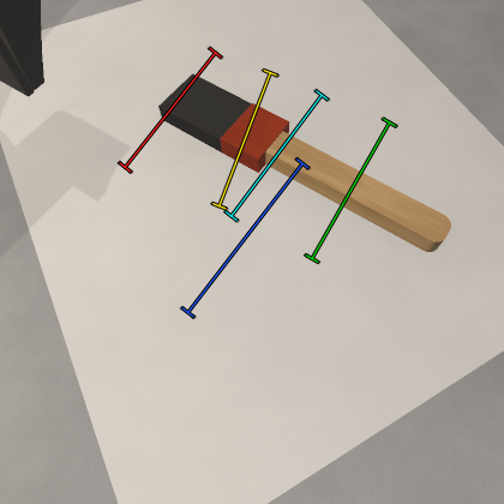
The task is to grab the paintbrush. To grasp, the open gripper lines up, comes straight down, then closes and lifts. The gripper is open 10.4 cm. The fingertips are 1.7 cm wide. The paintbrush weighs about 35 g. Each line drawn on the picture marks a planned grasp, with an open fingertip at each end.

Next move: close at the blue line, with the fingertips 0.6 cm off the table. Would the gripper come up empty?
Yes
